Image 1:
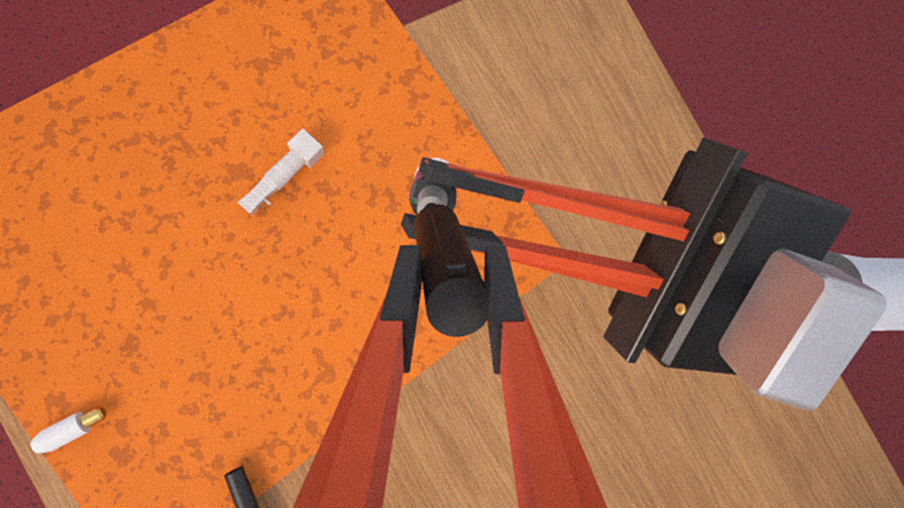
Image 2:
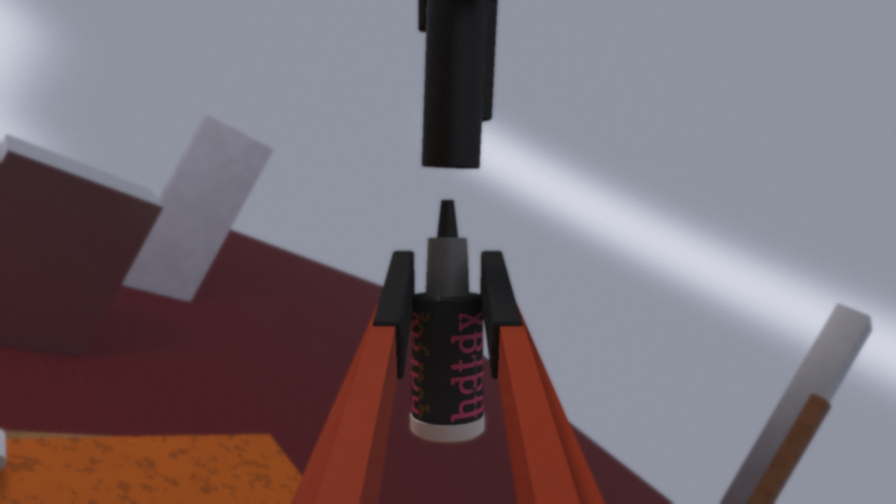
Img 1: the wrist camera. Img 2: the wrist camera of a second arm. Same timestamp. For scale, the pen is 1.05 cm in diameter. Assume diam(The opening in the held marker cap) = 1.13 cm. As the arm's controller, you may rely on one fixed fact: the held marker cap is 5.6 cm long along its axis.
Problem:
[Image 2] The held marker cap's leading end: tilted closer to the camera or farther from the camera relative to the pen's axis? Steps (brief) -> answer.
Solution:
Leading end at [450, 167]
30 mm back along its center line: [456, 34]
If it were straight, that would be at [450, 38]
The difference has a component of 5.4 px closer to the camera
At about 1.69 px/mm, that's 5.4 / 1.69 = 3.2 mm
Its back end leans asin(3.2 / 30) = 6° that way, so its leading end points farther from the camera
So: farther

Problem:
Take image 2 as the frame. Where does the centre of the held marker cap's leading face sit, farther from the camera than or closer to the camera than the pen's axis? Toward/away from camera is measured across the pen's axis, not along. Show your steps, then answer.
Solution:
Image 2: leading end at [450, 167], pen at [447, 200]
Image 1: leading end at [436, 225], pen at [430, 217]
Let g be the gap along the axis, d the offset away from image 2's camera, and s the offset to the right in image 2
s ≈ 0.7 mm
In image 2 it looks 7.5 mm out along the axis: 1.0 g - 0.08 d = 7.5
In image 1 it looks 2.2 mm across the axis (right is positive): -0.98 d + 0.18 s = 2.2
Solving: g = 7.3 mm, d = -2.1 mm
So: closer

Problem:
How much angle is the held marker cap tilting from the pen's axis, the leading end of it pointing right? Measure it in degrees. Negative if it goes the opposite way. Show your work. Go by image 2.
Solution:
Leading end at [450, 167]
30 mm back along its center line: [456, 34]
If it were straight, that would be at [450, 38]
The difference has a component of 5.3 px right
At about 4.35 px/mm, that's 5.3 / 4.35 = 1.2 mm
Its back end leans asin(1.2 / 30) = 2° that way, so its leading end points left
So: -2
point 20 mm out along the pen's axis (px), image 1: [427, 238]
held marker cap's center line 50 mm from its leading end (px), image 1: [455, 294]
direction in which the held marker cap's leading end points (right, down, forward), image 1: [-0.11, -0.34, 0.93]
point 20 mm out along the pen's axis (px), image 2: [447, 115]
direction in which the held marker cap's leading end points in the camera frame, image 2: [-0.04, 0.99, 0.11]
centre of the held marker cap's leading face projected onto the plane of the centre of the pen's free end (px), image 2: [450, 199]
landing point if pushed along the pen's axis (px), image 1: [437, 217]
